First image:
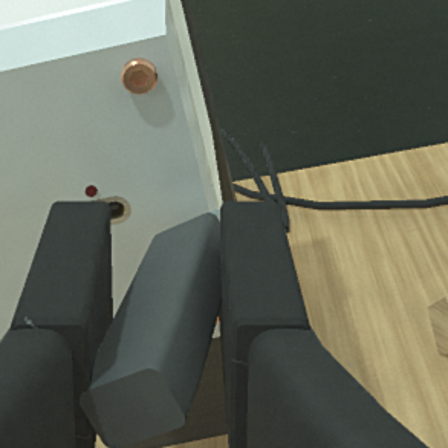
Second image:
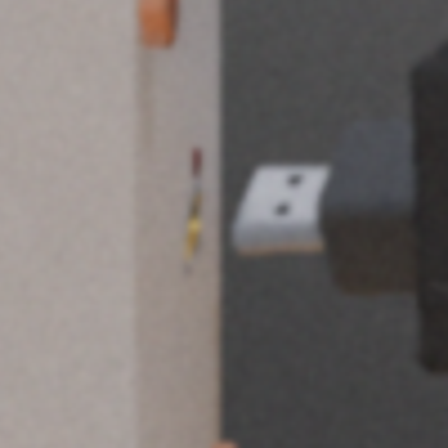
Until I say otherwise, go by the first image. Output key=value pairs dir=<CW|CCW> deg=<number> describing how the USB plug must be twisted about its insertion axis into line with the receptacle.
dir=CW deg=18

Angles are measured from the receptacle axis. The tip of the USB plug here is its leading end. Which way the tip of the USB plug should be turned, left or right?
It should be turned to the left.

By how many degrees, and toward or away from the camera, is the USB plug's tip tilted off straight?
5 degrees, away from the camera.

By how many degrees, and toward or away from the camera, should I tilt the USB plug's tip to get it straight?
5 degrees, toward the camera.

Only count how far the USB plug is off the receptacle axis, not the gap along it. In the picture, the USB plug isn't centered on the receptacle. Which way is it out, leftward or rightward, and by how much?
Rightward, 17.2 mm

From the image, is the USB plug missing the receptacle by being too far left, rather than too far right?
No

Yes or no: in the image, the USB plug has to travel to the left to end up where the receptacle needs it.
Yes

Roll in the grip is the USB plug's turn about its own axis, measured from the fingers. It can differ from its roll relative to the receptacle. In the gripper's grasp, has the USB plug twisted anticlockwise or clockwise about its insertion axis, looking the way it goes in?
Anticlockwise

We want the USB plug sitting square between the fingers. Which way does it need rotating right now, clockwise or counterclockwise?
It needs rotating clockwise, by 30°.
